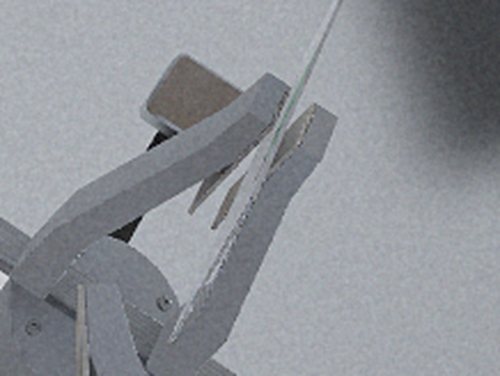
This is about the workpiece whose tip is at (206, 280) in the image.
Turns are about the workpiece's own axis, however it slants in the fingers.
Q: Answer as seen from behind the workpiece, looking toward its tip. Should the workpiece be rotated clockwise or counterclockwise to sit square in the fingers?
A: counterclockwise
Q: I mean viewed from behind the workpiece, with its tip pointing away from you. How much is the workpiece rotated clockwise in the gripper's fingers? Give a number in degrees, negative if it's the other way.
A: 11
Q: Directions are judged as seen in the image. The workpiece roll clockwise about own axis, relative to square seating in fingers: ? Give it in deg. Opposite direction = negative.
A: -11
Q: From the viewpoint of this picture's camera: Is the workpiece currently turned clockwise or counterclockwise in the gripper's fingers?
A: counterclockwise
